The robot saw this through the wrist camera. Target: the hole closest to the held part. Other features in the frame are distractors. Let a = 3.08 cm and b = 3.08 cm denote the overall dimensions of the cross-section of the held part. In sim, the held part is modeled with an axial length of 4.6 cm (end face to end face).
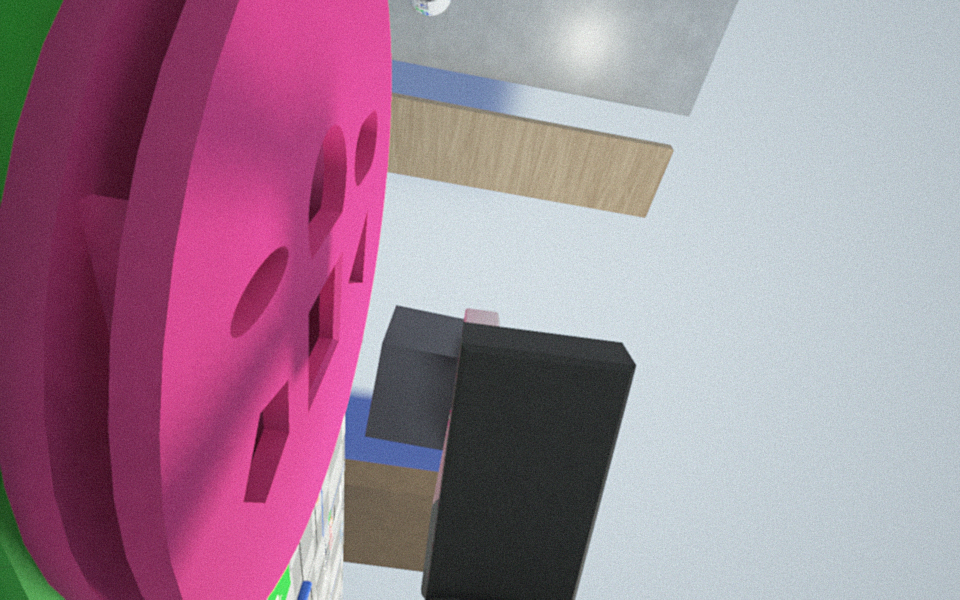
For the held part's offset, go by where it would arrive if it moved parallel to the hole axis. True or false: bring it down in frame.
False
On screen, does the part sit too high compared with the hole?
No
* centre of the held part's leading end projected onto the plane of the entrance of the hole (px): [314, 356]
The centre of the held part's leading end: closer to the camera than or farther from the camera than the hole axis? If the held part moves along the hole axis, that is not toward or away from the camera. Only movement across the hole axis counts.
closer
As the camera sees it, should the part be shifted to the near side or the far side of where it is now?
the far side
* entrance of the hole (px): [326, 328]
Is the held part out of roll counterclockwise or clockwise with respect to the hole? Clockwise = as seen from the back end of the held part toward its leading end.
clockwise
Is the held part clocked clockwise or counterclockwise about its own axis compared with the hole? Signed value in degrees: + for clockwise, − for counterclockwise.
13
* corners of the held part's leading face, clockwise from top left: [396, 304], [380, 385], [364, 436], [381, 342]
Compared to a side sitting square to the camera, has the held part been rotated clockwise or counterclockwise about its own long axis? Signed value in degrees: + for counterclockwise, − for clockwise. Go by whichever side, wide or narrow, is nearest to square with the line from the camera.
28
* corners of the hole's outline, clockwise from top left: [341, 258], [338, 339], [310, 404], [310, 314]
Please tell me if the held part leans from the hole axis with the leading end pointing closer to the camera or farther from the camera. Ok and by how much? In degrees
2° closer
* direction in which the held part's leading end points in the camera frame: [-0.97, -0.20, -0.10]
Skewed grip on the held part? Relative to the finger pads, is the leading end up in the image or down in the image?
up
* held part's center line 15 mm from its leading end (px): [428, 376]
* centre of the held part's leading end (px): [381, 366]
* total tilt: 3°
